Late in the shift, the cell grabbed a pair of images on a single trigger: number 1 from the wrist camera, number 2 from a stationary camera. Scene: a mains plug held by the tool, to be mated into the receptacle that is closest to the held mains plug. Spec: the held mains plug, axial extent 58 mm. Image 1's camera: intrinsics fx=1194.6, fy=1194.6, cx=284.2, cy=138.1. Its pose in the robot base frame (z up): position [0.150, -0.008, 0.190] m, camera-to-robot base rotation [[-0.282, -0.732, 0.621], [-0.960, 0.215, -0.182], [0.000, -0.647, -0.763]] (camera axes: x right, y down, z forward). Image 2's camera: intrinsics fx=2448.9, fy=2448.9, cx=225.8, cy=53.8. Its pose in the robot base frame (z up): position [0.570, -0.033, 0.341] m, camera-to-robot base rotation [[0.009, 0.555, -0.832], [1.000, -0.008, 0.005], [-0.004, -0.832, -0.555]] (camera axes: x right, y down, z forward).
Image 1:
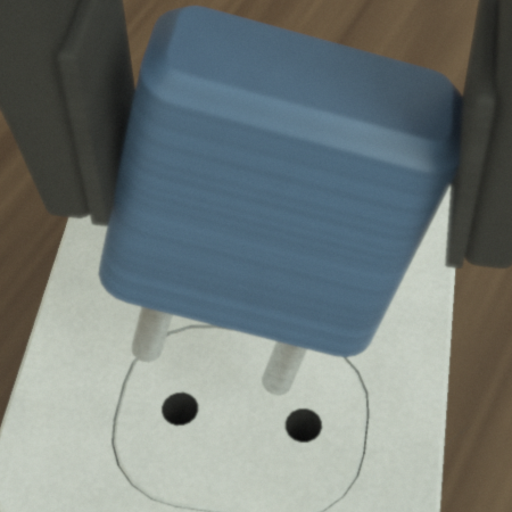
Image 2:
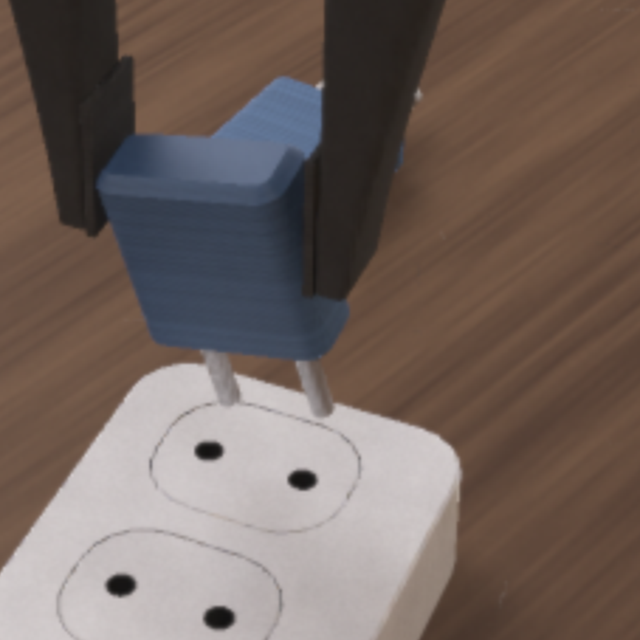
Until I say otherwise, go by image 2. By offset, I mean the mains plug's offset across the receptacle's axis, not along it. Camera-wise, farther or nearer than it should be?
Nearer
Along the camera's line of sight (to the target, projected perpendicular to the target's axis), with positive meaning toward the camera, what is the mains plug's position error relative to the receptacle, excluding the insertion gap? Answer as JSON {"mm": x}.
{"mm": 0.8}
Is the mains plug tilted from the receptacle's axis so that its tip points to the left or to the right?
Right
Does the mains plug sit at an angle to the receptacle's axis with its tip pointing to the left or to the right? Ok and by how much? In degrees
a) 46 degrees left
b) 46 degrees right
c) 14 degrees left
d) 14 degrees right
d
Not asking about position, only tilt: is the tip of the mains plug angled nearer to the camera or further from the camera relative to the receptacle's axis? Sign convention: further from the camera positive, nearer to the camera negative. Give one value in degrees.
1
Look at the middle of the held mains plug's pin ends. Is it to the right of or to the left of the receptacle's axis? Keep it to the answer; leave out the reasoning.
Right
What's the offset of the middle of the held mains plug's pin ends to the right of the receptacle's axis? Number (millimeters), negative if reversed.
3.8
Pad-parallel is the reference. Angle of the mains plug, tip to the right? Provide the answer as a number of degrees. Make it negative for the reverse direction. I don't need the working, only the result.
13
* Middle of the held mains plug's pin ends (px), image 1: [211, 367]
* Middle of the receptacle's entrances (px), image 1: [241, 417]
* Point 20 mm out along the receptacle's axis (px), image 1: [237, 349]
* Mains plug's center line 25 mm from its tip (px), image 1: [248, 259]
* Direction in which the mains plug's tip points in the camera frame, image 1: [-0.23, 0.68, 0.69]
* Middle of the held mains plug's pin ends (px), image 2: [276, 406]
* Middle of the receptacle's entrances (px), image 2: [255, 465]
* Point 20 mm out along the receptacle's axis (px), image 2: [256, 383]
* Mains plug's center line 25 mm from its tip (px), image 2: [243, 304]
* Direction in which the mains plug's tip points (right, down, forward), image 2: [0.25, 0.80, 0.54]
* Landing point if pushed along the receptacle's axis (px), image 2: [276, 468]
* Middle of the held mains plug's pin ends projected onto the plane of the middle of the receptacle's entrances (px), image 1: [215, 418]
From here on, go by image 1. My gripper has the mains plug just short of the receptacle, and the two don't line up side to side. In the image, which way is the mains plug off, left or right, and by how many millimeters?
Left, 3.9 mm
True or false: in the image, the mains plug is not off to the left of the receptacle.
False
